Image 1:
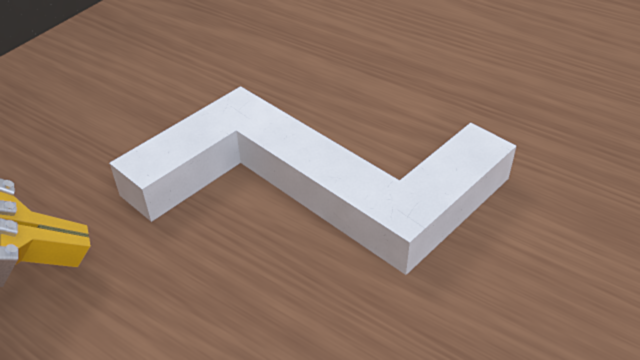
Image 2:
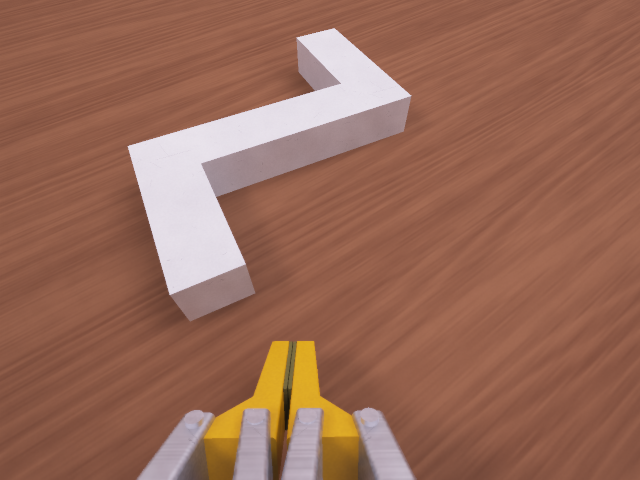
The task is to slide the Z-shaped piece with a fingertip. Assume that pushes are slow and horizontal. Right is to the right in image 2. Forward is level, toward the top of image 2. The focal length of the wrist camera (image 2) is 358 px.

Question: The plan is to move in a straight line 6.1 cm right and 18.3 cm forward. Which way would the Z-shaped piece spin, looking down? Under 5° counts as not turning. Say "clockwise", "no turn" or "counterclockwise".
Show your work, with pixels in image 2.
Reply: The push goes from (293, 359) to (399, 74).
In image 2, it goes mostly up.
The center of mass is at (280, 138). Projected to the push's height, it's at (279, 133).
The push's line passes right of the center of mass.
Pushing up, right of the center of mass, turns it counterclockwise.
Answer: counterclockwise
